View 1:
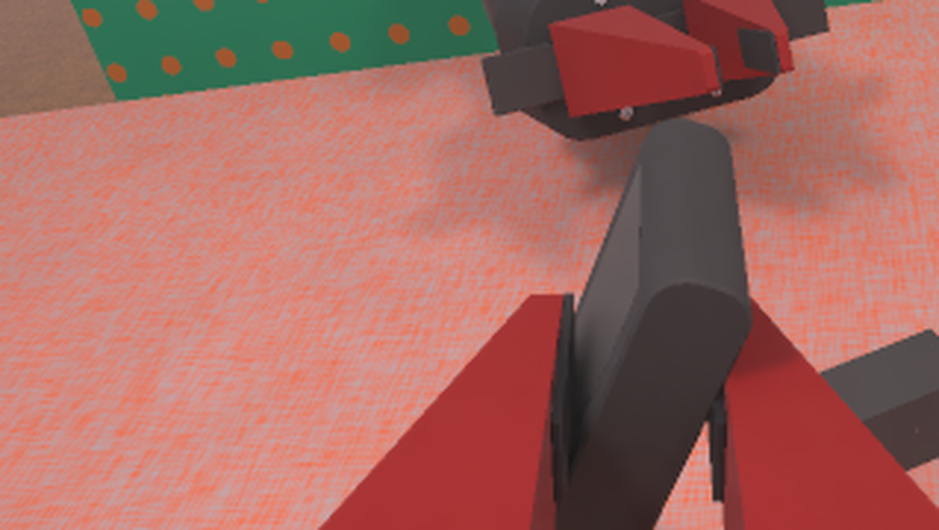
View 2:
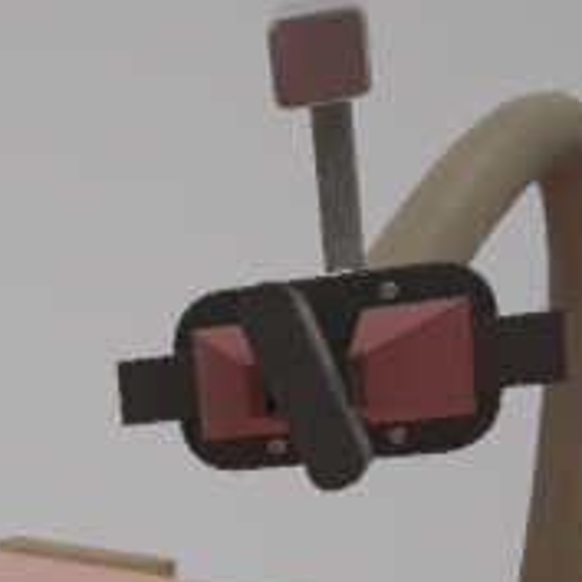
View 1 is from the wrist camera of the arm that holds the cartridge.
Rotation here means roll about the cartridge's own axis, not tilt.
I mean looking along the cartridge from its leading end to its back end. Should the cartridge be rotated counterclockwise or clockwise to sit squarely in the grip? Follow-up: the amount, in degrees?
19.5 deg clockwise
